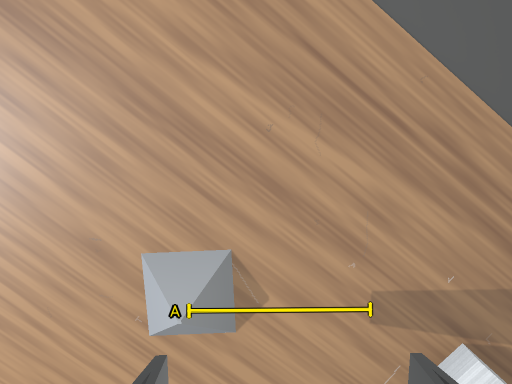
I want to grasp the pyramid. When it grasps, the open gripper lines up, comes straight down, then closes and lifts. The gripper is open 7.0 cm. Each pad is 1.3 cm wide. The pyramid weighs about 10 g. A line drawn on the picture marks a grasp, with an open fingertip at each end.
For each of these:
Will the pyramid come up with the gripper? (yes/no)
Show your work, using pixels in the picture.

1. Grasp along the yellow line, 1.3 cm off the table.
Open fingertips: (189, 310) and (370, 309)
Way in: a finger hits the pyramid at (177, 320).
Answer: no
